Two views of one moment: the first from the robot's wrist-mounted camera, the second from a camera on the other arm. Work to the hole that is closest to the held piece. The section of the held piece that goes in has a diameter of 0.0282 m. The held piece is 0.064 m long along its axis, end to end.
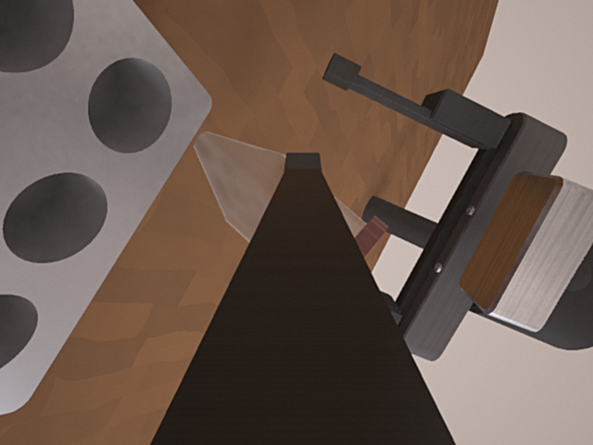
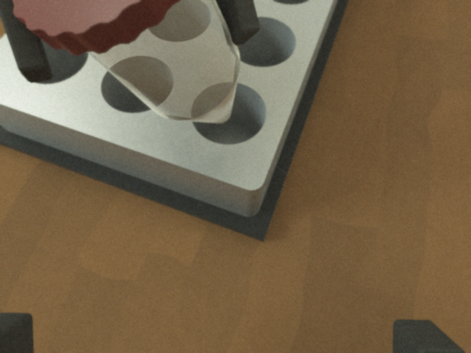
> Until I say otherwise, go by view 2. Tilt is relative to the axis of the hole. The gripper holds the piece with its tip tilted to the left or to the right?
The tip is tilted to the right.
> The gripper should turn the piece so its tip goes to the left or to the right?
So the tip goes to the left.
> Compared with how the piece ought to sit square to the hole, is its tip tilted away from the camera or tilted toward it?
Away from the camera
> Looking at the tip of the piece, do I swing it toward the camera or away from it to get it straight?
Toward
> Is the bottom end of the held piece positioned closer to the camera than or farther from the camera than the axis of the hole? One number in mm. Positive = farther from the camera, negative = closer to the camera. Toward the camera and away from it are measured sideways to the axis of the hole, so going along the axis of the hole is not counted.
-13
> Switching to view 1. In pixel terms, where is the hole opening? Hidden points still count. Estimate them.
(134, 108)
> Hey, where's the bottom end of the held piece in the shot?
(202, 140)
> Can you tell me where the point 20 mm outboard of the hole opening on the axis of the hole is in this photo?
(180, 129)
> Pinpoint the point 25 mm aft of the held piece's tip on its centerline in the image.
(257, 189)
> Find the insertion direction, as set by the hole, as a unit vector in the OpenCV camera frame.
[-0.84, -0.42, 0.35]
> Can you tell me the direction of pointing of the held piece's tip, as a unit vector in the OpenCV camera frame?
[-0.74, -0.65, 0.15]
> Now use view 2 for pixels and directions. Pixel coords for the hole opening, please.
(228, 111)
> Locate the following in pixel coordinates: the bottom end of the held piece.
(220, 113)
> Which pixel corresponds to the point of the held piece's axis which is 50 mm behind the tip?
(137, 3)
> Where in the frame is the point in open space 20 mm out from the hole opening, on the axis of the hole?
(227, 77)
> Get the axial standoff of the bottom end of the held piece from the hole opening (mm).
18 mm
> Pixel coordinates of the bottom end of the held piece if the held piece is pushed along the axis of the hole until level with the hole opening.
(222, 141)
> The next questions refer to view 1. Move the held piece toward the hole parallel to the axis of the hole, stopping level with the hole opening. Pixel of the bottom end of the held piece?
(164, 123)
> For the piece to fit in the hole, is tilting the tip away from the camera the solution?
Yes
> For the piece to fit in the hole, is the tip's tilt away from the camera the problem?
No
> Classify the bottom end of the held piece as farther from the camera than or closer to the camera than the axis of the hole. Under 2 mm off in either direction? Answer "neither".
farther
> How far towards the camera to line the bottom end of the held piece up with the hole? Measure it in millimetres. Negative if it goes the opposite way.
+13
